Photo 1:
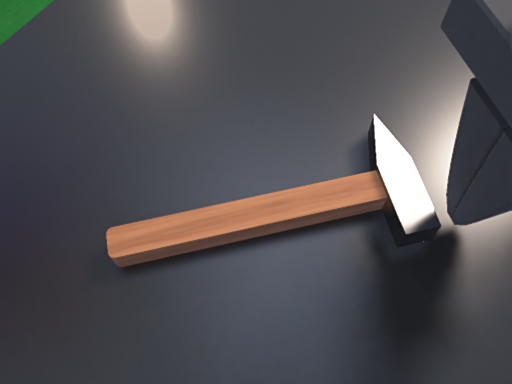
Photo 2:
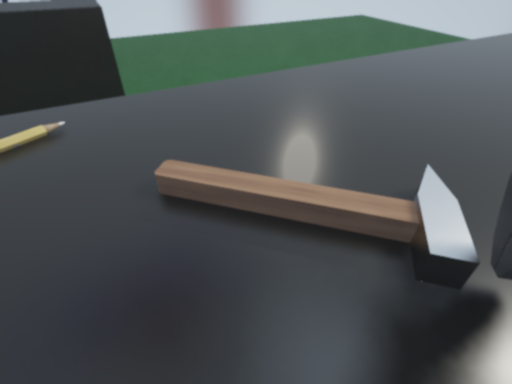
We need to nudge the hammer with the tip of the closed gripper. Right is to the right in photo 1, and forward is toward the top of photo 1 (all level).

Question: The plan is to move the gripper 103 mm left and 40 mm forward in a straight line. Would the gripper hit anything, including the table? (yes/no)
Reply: yes
